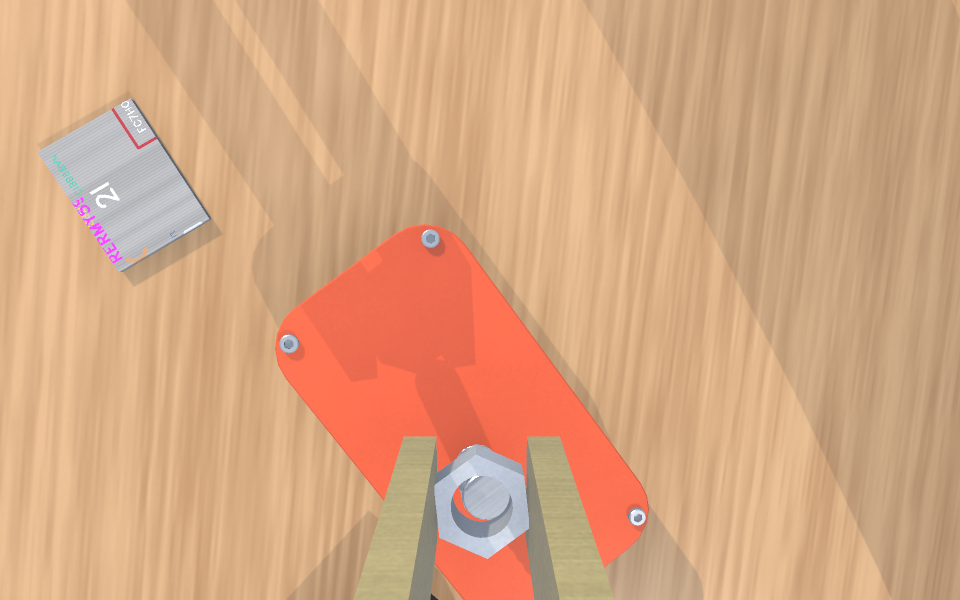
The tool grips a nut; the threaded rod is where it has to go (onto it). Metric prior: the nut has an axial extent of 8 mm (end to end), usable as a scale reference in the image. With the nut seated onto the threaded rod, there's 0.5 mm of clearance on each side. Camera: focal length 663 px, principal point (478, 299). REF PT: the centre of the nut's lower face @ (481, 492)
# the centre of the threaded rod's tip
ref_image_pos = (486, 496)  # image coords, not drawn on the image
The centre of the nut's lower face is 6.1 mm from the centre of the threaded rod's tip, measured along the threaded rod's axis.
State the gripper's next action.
Tilt the nut's tail end 5° right and 6° away from the camera, pivoting on its leading end. Move the nut 1 mm right and 4 mm away from the camera. Then push it straight on.
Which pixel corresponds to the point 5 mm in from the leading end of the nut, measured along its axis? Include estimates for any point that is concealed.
(481, 500)
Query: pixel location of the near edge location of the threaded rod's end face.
(479, 474)
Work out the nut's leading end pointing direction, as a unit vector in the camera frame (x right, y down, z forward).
[0.00, 0.00, 1.00]
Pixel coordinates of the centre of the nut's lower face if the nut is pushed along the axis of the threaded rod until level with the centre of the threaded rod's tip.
(477, 481)
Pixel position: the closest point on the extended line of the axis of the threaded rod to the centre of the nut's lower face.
(490, 508)
